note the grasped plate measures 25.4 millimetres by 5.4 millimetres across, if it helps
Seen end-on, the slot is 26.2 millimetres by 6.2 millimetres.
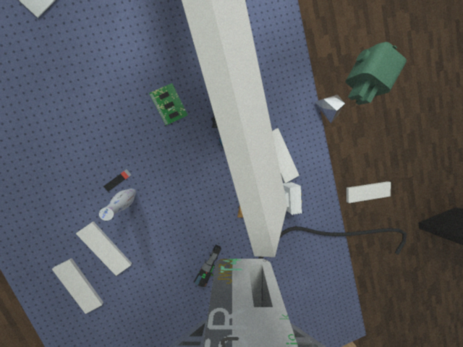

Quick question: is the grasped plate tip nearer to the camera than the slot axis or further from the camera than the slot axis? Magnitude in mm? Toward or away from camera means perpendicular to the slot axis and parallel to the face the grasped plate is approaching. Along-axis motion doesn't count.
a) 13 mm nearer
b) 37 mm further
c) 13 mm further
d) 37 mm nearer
a
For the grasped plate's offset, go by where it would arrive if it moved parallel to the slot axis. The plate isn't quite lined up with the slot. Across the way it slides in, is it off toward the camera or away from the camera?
toward
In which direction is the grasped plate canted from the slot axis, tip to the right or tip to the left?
Right
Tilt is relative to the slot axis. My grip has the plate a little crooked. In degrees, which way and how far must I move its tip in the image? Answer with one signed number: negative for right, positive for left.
13°
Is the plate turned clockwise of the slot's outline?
Yes.
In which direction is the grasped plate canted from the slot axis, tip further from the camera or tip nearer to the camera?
Further
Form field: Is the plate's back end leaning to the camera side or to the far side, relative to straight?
The back end leans 14° to the camera side.
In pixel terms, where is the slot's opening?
(258, 282)
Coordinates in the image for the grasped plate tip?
(273, 227)
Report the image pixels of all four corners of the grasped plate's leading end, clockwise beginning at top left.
(272, 206), (287, 205), (275, 257), (254, 256)
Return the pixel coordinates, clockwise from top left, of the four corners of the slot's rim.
(248, 264), (262, 264), (273, 307), (253, 307)
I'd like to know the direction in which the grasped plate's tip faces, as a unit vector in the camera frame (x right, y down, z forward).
[0.26, 0.92, 0.31]
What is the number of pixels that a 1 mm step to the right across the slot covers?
2.6
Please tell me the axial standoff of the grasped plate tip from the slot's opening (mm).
27 mm
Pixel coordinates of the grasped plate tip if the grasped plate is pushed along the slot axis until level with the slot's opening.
(271, 309)
